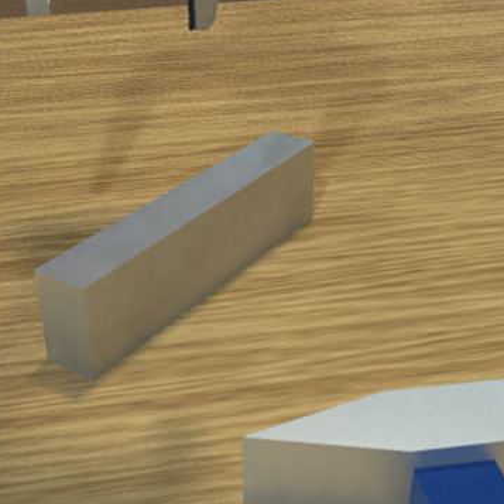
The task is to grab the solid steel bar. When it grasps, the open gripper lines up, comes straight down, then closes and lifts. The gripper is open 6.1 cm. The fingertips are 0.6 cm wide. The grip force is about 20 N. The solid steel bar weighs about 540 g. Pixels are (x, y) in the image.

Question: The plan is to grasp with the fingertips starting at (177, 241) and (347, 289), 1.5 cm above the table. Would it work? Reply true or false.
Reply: false
